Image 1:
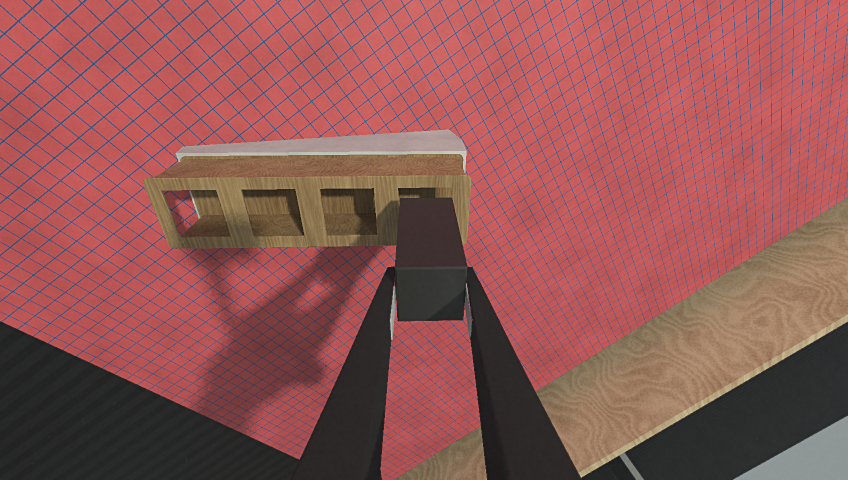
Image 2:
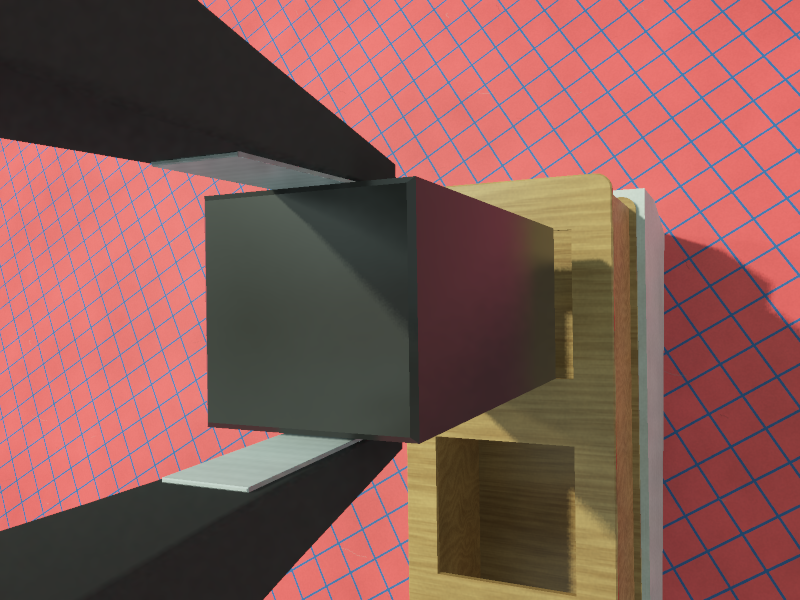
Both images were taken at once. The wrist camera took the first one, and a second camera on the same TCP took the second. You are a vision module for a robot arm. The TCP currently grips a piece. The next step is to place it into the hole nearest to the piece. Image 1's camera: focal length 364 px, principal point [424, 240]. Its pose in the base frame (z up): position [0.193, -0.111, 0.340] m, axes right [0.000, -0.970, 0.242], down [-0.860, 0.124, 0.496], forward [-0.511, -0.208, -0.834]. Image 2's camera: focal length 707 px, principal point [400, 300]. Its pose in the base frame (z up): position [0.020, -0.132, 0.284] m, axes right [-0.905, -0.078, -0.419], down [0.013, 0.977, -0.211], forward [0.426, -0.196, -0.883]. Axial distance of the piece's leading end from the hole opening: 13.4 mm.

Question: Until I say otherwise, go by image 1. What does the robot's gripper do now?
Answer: It's lined up and straight, so push it straight in.
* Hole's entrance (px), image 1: [424, 211]
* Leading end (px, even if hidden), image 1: [425, 220]
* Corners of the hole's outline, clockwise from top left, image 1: [398, 187], [451, 187], [449, 233], [399, 234]
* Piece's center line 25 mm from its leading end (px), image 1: [427, 238]
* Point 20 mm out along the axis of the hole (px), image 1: [425, 224]
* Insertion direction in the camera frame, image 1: [-0.03, -0.51, 0.86]
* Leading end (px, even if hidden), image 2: [484, 304]
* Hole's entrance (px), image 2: [500, 305]
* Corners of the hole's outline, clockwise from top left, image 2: [432, 237], [571, 229], [573, 379], [434, 374]
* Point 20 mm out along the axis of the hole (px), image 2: [474, 306]
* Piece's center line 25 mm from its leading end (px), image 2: [447, 305]
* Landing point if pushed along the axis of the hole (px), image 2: [500, 303]
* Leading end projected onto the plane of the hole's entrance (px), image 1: [425, 211]
